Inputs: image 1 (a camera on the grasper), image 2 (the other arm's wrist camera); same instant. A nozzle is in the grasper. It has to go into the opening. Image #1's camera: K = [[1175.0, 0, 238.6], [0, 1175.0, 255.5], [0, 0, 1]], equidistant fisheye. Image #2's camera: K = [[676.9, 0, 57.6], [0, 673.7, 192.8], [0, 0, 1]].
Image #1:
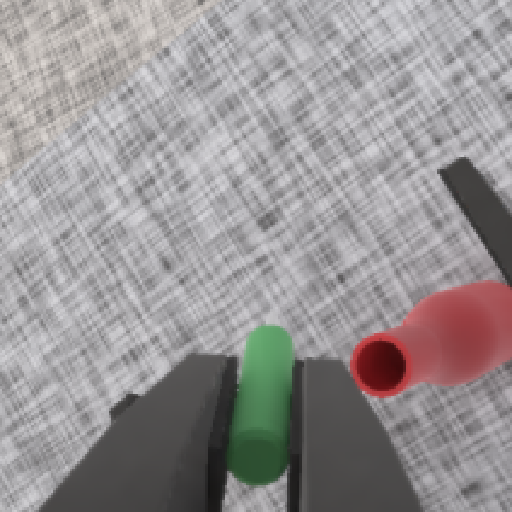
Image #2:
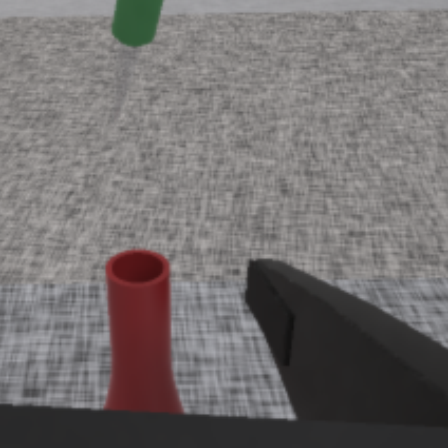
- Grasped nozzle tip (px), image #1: (273, 311)
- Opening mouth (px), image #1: (381, 365)
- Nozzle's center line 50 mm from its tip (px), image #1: (264, 393)
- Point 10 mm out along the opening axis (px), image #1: (366, 371)
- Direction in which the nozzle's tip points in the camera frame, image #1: [0.06, -0.22, 0.97]
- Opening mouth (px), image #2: (137, 267)
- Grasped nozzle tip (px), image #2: (114, 122)
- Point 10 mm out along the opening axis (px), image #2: (136, 228)
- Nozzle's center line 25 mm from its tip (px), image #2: (133, 32)
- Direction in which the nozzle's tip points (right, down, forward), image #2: [-0.08, 0.63, 0.77]
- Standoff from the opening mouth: 26.4 mm
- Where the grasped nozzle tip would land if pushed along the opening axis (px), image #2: (119, 221)
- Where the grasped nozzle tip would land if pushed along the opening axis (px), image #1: (320, 301)
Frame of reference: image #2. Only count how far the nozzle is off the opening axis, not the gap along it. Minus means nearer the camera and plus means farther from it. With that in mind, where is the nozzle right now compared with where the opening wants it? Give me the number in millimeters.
+19.3 mm
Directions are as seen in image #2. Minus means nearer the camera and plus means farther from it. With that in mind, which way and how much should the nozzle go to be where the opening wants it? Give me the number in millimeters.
-19.3 mm
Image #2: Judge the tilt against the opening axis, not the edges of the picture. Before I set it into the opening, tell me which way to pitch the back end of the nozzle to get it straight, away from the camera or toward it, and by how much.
Away from the camera by 21°
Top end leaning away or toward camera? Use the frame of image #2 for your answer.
toward
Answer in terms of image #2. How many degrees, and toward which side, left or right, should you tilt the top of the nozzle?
11 degrees, left
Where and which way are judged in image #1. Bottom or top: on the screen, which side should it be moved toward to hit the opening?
bottom
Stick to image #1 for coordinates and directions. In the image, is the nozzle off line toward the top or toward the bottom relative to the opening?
Toward the top
